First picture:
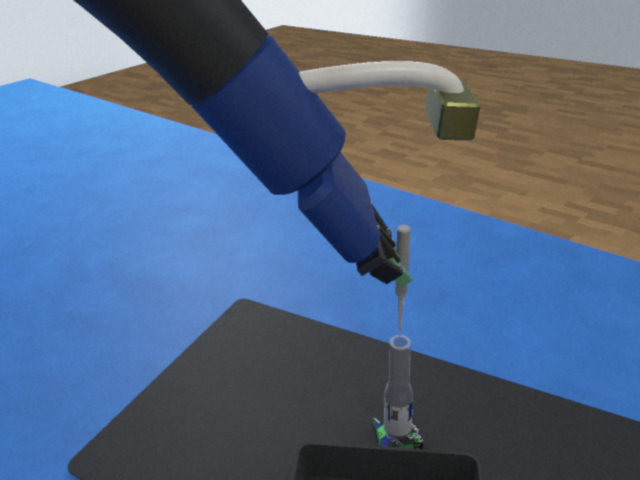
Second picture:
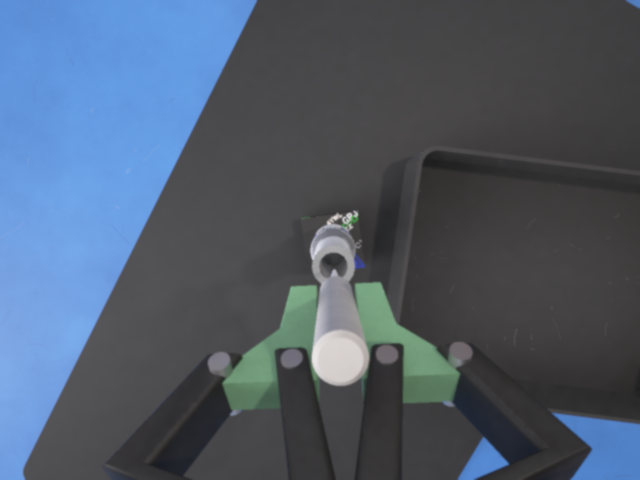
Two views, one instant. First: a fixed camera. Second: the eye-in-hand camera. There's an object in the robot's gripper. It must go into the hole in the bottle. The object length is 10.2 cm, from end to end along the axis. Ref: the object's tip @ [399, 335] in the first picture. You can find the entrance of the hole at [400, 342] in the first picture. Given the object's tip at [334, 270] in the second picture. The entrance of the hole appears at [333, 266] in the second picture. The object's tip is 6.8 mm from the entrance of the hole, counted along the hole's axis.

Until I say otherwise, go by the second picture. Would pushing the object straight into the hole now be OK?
Yes. It's lined up and straight, so push it straight in.
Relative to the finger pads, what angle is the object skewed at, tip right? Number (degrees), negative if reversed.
0
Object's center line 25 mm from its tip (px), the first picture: [400, 311]
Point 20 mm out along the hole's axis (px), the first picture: [400, 323]
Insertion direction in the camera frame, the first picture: [0.05, 0.84, 0.53]
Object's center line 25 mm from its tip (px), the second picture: [335, 281]
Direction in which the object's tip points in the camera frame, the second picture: [0.01, -0.08, 1.00]
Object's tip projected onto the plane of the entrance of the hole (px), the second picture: [334, 268]
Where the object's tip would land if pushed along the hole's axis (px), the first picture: [399, 342]
